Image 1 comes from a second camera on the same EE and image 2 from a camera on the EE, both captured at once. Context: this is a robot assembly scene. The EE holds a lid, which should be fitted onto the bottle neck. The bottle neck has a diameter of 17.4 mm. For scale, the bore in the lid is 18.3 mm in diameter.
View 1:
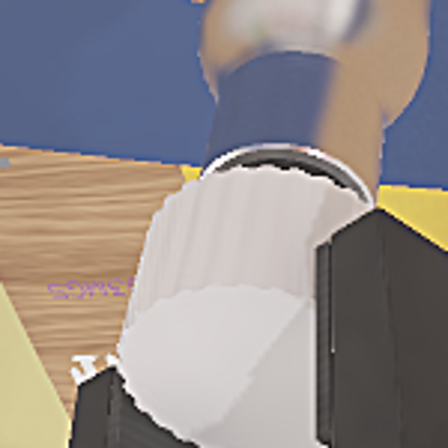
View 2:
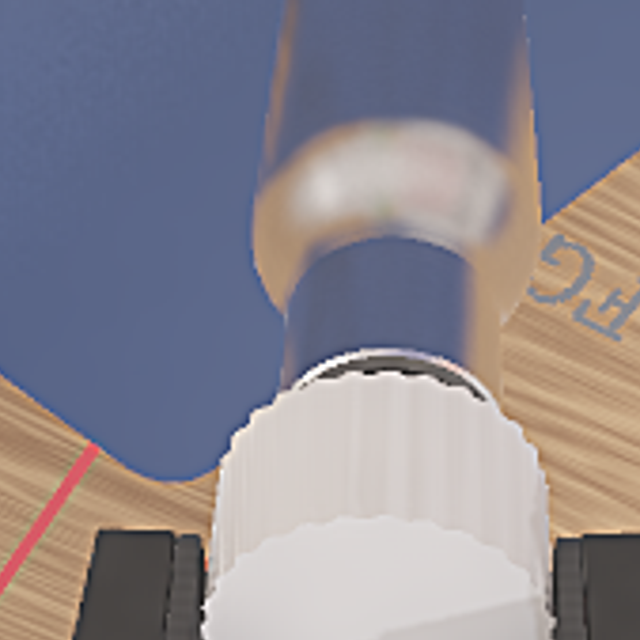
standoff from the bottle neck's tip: 5.9 mm
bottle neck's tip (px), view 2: (389, 440)
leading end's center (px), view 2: (382, 495)
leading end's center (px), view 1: (274, 260)
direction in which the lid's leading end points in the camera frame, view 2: [-0.01, -0.50, 0.87]
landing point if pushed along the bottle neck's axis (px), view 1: (281, 216)
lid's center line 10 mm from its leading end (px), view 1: (260, 341)
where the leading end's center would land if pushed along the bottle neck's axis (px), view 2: (384, 441)
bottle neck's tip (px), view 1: (284, 213)
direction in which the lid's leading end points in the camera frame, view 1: [0.09, -0.53, 0.84]
